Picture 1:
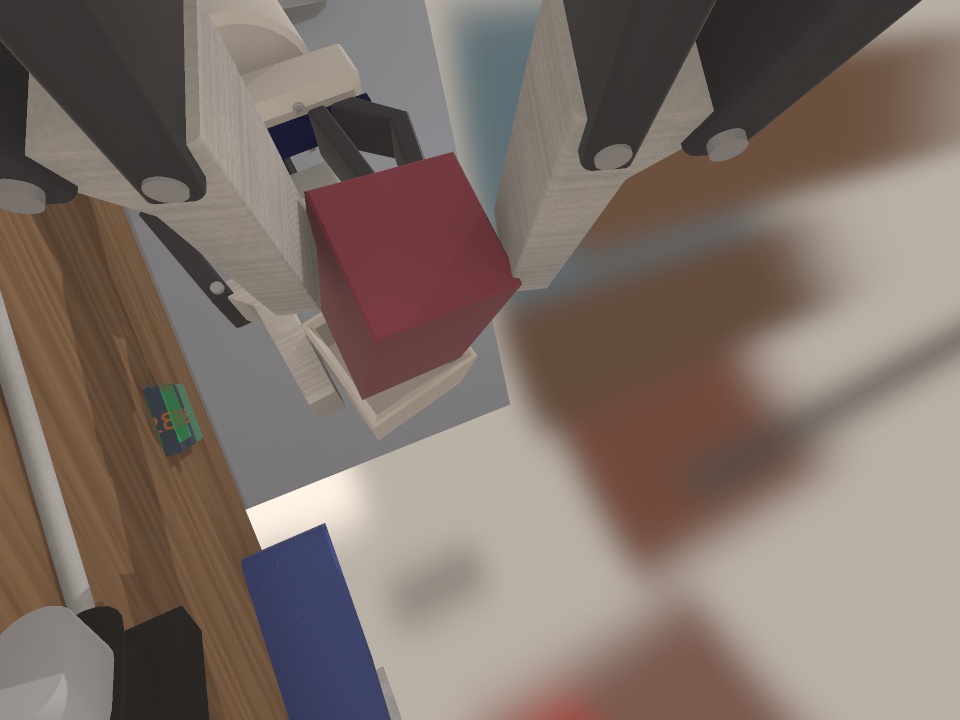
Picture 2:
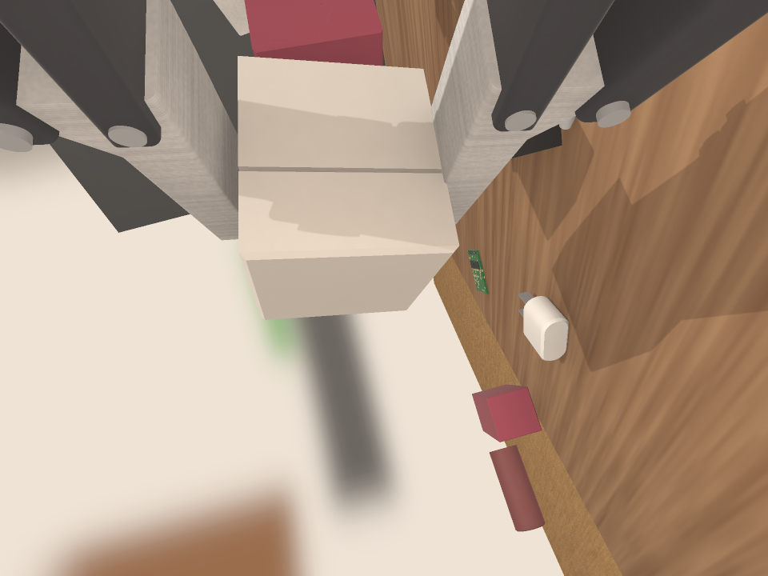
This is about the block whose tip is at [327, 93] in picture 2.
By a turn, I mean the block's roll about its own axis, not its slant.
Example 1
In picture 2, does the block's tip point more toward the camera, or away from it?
Toward
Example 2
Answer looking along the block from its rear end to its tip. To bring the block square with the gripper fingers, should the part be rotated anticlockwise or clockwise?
Clockwise
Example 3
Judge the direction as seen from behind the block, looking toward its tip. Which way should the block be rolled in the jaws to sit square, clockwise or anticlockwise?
Clockwise
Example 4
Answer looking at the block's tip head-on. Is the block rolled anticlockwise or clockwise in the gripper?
Clockwise
